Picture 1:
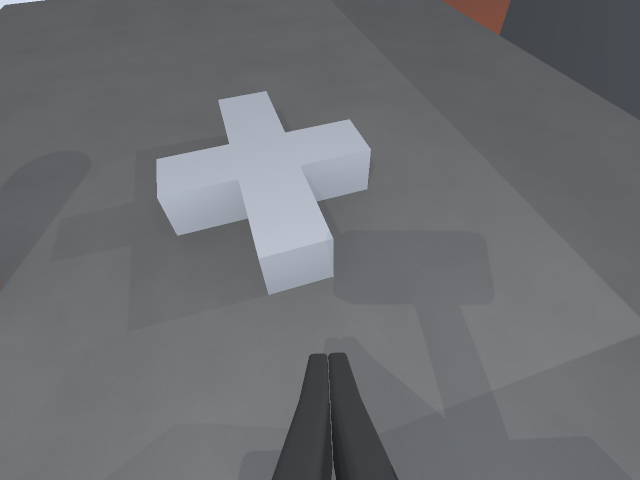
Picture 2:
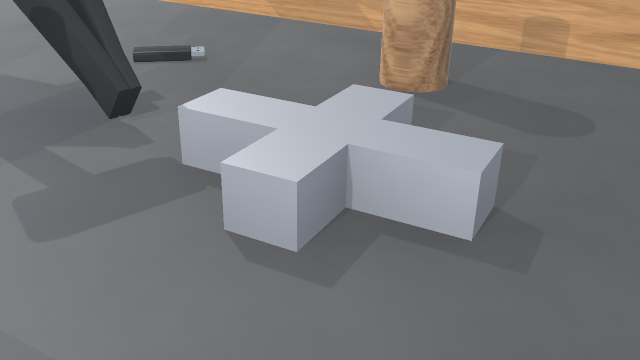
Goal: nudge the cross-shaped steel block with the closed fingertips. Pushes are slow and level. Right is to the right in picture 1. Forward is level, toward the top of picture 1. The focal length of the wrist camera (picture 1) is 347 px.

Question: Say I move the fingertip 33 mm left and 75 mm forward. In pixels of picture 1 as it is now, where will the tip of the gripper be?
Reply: (256, 218)

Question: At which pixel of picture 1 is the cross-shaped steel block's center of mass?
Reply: (267, 174)

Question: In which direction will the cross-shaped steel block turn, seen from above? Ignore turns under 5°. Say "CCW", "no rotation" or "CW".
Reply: CW

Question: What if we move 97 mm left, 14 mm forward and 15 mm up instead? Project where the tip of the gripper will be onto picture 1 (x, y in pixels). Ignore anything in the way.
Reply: (24, 330)
